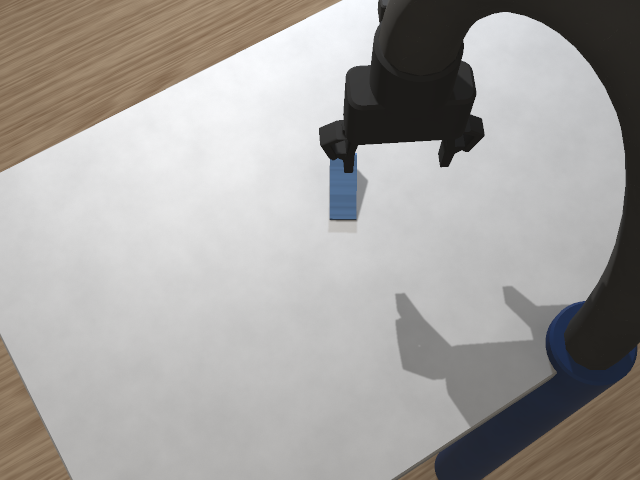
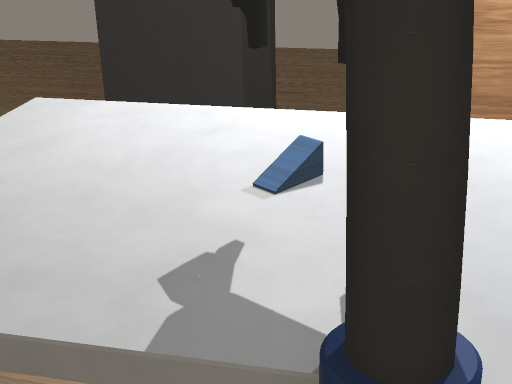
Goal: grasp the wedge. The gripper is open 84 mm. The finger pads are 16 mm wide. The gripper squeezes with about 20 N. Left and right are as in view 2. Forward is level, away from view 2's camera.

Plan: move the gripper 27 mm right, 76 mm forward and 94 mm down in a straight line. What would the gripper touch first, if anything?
Nothing
